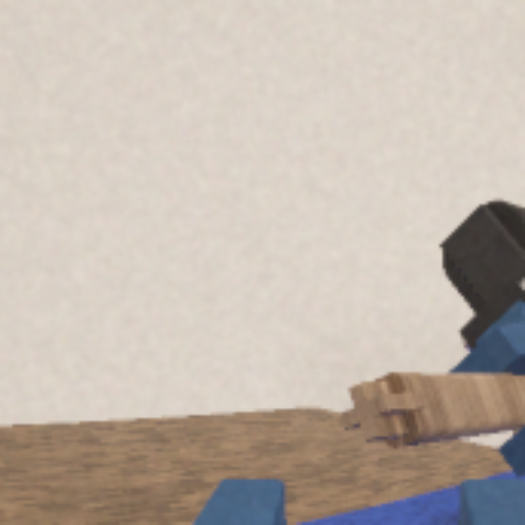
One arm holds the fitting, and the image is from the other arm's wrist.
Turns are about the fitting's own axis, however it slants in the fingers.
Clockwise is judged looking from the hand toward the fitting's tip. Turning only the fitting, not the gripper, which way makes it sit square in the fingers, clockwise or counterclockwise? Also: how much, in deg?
16° clockwise
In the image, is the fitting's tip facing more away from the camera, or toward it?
Toward
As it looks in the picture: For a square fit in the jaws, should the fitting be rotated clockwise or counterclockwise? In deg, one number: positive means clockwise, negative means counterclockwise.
-16
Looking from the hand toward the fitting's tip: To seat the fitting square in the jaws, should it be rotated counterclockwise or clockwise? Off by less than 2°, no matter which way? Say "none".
Clockwise
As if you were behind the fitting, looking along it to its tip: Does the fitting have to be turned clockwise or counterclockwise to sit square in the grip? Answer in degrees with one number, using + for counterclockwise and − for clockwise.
-16
